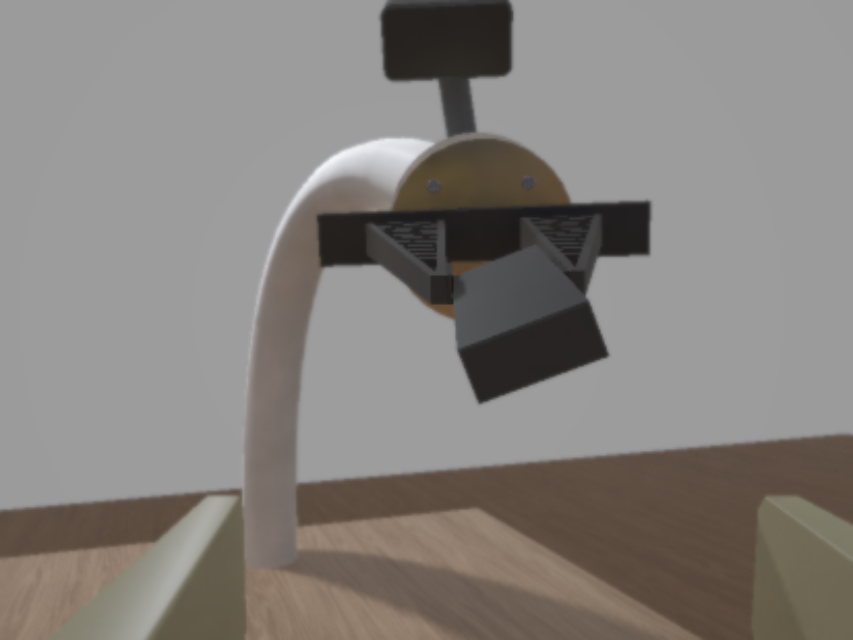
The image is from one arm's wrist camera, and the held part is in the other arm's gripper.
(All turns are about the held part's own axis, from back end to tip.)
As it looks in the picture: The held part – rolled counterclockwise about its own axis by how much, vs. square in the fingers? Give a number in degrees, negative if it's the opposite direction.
19.5
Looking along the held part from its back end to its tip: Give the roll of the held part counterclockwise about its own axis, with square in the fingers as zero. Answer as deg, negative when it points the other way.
-19.5
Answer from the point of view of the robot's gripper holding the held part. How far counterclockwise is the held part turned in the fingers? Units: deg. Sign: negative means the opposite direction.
-19.5
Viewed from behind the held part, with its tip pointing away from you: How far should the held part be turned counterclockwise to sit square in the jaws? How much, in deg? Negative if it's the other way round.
19.5
